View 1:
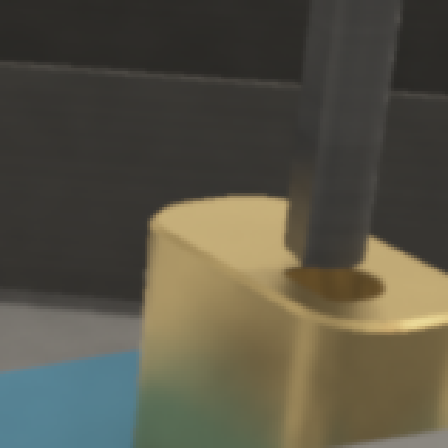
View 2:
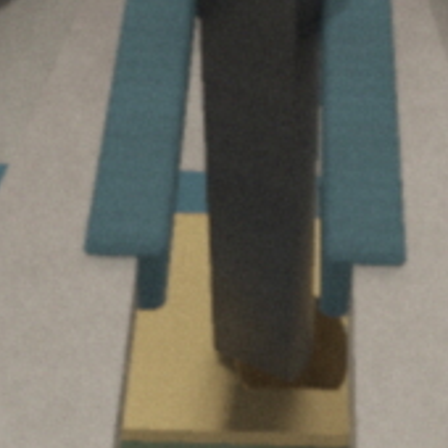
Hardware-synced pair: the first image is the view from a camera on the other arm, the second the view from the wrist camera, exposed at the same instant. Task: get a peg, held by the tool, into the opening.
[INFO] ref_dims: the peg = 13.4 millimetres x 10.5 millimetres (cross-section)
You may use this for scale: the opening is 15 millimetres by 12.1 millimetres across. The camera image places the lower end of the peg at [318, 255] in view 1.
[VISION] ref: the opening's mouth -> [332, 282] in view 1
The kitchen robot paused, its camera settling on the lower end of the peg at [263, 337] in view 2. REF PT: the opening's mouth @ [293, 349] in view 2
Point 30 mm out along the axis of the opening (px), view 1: [363, 65]
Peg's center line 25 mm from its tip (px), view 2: [262, 220]
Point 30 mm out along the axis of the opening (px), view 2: [305, 215]
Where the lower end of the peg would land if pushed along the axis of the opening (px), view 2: [262, 347]
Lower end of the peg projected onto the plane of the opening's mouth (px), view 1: [316, 273]
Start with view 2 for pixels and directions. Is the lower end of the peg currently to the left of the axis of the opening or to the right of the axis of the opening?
Left
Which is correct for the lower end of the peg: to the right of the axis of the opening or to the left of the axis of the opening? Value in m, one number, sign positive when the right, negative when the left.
-0.004
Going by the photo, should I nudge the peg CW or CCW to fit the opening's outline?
Nudge it 20° CCW.
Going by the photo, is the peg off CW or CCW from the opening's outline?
It's off 20° CW.
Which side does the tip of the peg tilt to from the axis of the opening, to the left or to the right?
Right
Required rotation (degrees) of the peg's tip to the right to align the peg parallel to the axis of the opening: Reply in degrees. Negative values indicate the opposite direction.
-3
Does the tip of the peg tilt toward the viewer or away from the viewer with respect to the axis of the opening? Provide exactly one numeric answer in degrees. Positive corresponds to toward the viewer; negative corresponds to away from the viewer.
1
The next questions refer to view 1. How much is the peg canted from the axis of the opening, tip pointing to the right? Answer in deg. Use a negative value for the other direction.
1
